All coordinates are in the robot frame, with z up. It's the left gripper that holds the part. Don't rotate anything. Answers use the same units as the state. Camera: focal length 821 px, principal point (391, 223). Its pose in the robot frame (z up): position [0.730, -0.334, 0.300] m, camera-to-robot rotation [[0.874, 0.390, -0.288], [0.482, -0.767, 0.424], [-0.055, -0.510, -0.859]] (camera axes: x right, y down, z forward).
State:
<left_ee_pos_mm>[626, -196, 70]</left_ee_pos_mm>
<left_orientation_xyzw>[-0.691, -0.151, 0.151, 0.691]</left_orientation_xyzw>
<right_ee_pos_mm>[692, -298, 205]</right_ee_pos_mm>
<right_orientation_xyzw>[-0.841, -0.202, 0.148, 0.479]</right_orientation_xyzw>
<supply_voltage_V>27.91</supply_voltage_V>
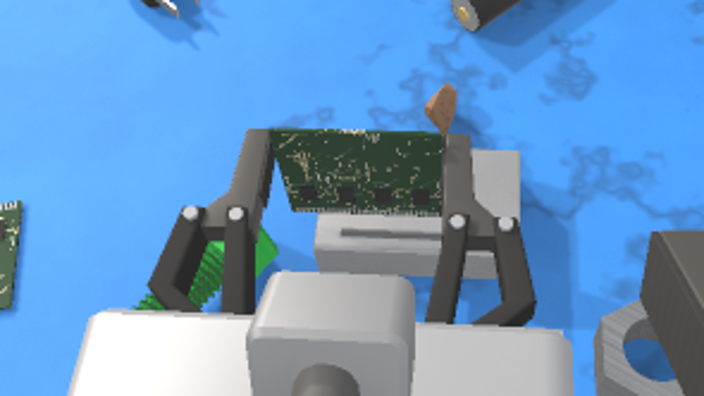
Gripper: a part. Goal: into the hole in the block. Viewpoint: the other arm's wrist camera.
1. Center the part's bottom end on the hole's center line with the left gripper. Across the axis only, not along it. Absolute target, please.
[646, -192, 70]

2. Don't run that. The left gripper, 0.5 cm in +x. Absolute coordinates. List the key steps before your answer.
Now at [626, -196, 70]
Move by [5, 0, 0]
x: 626 + 5 = 631
y: -196 + 0 = -196
z: 70 + 0 = 70
So: [631, -196, 70]
